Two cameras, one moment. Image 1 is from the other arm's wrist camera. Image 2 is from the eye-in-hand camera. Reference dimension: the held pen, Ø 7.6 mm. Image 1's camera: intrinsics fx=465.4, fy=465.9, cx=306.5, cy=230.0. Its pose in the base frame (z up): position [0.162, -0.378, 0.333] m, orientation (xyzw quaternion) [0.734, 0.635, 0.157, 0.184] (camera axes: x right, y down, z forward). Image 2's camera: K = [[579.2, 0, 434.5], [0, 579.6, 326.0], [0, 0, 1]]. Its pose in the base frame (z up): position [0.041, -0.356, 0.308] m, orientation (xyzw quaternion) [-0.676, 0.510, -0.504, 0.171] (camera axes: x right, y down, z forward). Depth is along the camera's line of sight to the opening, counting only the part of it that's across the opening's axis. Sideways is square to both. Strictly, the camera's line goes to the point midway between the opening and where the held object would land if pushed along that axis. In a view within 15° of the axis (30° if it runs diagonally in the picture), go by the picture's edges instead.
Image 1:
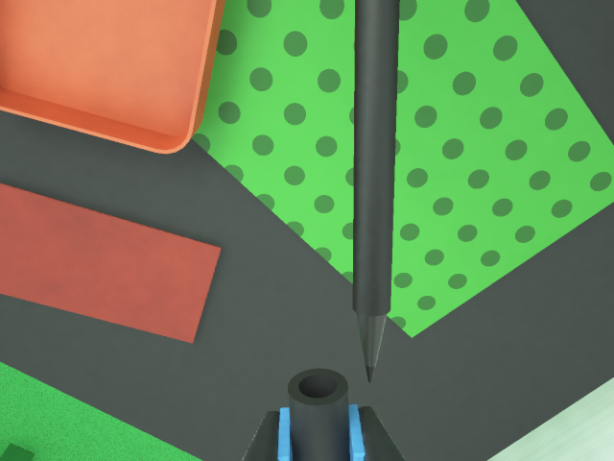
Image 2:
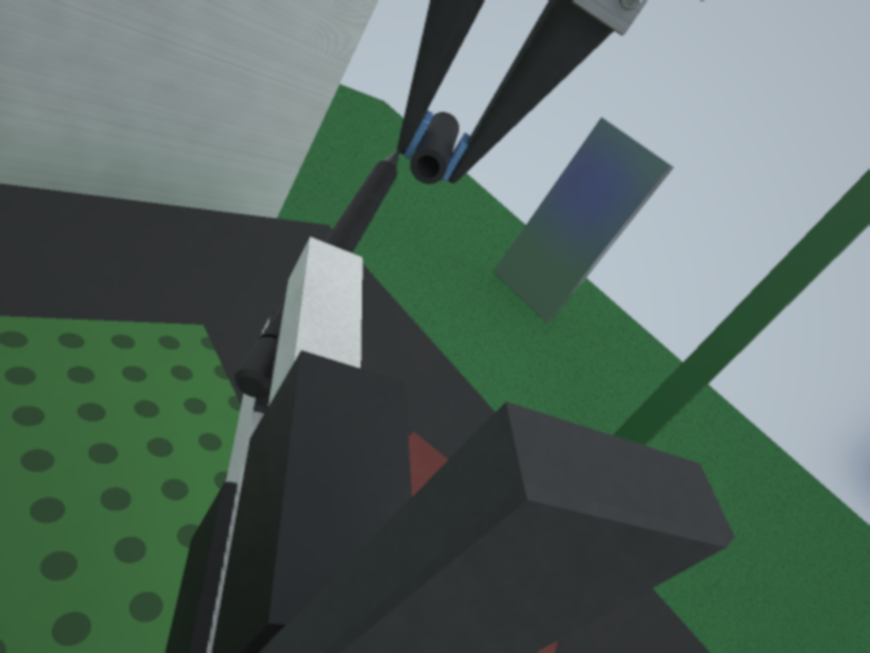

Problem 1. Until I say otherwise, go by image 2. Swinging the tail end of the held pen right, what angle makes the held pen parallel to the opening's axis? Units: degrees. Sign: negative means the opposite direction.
2

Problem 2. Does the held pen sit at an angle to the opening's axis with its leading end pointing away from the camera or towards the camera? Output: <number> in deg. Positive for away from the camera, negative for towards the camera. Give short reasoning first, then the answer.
If it were straight, the held pen would be seen about 24° from end-on
It's seen about 27° from end-on
Its tail end leans 27 - 24 = 3° away from the camera, so its leading end points towards the camera
Final answer: -3

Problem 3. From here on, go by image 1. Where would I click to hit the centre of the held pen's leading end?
(370, 381)

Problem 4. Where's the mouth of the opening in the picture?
(317, 385)

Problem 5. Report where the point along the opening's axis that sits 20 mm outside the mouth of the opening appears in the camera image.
(313, 299)

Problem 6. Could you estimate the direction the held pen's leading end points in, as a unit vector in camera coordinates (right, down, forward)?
[0.02, 0.97, 0.25]

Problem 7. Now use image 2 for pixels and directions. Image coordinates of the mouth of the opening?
(428, 166)

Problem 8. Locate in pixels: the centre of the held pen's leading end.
(398, 150)

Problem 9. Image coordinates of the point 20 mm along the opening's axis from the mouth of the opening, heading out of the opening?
(418, 192)

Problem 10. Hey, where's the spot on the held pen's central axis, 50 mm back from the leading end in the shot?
(352, 224)

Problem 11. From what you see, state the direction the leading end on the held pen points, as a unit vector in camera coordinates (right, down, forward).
[0.20, -0.62, 0.76]

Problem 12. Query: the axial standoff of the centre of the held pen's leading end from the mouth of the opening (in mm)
0.2 mm

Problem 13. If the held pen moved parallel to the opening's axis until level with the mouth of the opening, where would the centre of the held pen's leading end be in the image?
(398, 150)

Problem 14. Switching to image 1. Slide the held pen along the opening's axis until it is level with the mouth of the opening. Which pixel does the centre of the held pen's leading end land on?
(370, 382)

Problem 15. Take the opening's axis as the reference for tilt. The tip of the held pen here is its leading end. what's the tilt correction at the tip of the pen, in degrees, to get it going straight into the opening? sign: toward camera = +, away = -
-3°

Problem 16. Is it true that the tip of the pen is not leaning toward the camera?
No
